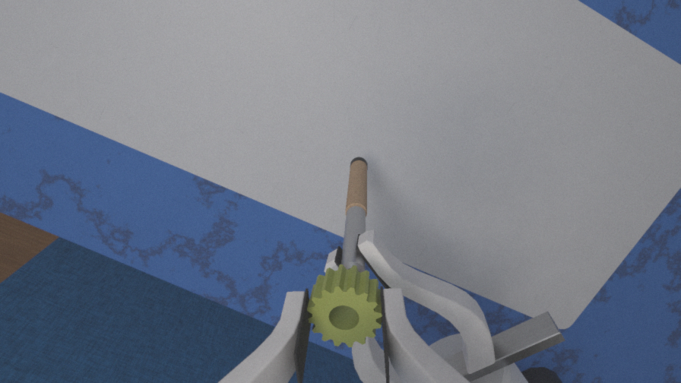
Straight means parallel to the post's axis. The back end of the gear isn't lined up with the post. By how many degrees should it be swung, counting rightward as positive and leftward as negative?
+2°
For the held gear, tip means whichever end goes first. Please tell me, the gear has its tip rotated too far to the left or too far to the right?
Too far to the right.
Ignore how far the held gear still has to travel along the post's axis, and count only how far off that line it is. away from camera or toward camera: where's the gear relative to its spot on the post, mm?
toward camera, 0.9 mm
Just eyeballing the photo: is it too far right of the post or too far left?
It's too far left.
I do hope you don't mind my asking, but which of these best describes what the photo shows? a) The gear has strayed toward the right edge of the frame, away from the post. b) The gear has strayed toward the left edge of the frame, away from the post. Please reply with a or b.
b
